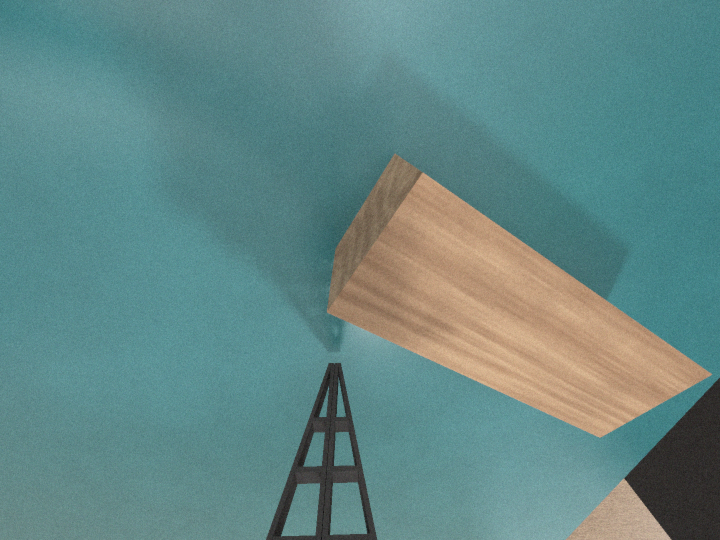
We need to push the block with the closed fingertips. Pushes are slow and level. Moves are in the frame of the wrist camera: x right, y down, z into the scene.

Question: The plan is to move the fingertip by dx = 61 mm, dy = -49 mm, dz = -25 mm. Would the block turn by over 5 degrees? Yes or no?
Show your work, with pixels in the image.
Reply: The push goes from (335, 368) to (468, 278).
In the image, it goes mostly right.
The center of mass is at (504, 305). Projected to the push's height, it's at (489, 287).
The push's line passes above the center of mass.
Pushing right, above the center of mass, turns it clockwise.
Answer: Yes
